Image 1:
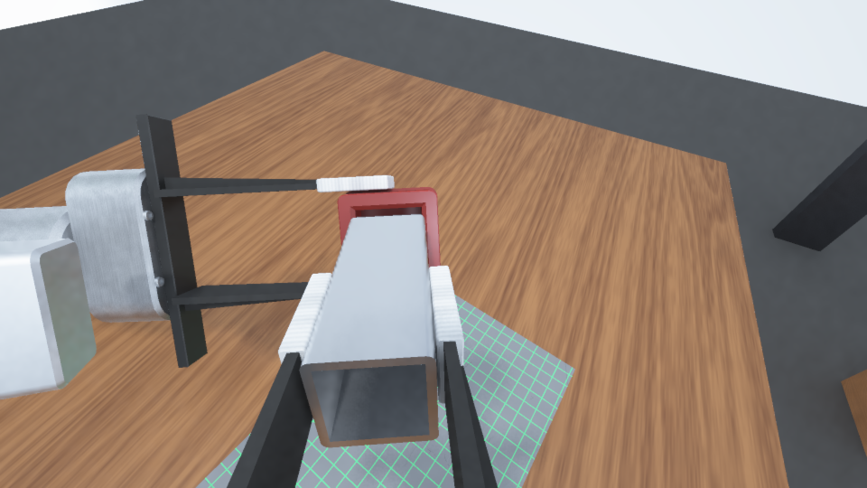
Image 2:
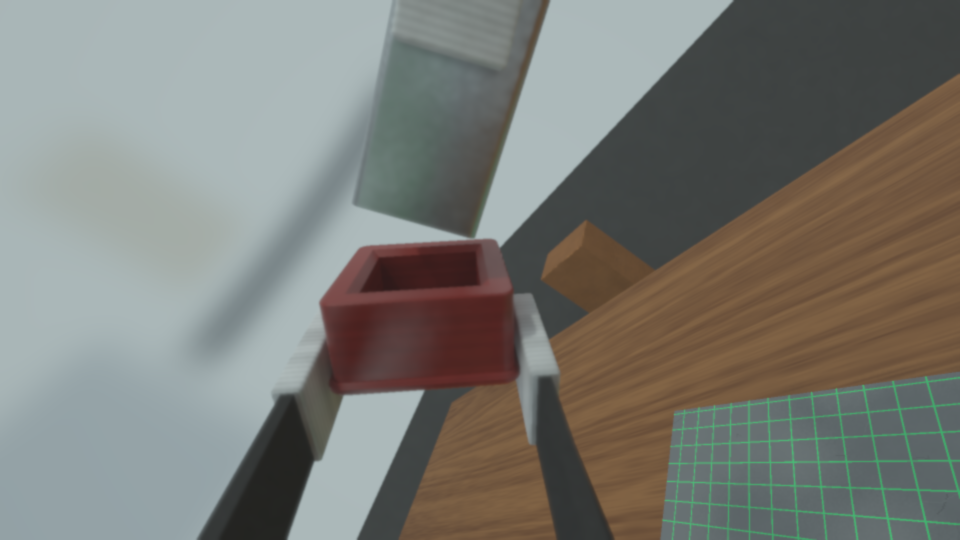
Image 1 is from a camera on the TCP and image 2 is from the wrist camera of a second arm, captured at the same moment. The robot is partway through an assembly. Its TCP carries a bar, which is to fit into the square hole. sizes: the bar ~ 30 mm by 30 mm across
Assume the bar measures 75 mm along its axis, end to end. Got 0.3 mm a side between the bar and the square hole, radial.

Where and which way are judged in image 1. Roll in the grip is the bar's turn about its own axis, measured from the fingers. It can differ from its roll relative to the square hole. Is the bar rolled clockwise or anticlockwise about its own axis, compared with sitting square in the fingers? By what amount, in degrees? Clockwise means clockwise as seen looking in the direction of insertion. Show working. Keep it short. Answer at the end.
Across its tip, its midline runs from [354, 250] to [425, 246]
Square in the fingers, that would run from [354, 250] to [425, 246]
So it's rolled about 0°
Answer: 0 degrees

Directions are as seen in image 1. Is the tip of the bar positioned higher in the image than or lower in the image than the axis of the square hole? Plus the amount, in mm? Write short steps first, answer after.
Tip at [390, 248], square hole at [390, 241]
Gap along the axis ≈ 15.8 mm
Pushed straight in, it lands at [392, 242]
Its miss has a component of 0.8 px toward the bottom of the picture
Scale that way ≈ 2.14 px/mm
Offset = 0.8 / 2.14 = 0.4 mm
Answer: Lower, 0.4 mm

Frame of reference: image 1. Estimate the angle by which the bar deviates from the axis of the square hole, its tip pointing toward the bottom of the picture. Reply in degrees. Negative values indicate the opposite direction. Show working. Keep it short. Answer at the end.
Tip at [390, 248]
50 mm back along its center line: [381, 331]
If it were straight, that would be at [379, 278]
The difference has a component of 55.8 px toward the bottom of the picture
At about 3.31 px/mm, that's 55.8 / 3.31 = 16.9 mm
Its tail end leans asin(16.9 / 50) = 20° that way, so its tip points toward the top of the picture
Answer: -20
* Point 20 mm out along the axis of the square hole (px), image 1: [387, 249]
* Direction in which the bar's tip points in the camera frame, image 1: [-0.05, -0.48, 0.88]
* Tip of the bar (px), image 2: [419, 208]
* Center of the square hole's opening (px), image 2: [423, 264]
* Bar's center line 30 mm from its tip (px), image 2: [450, 91]
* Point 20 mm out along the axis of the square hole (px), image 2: [416, 193]
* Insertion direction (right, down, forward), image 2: [0.04, 0.94, 0.35]
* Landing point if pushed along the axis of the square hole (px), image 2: [425, 263]
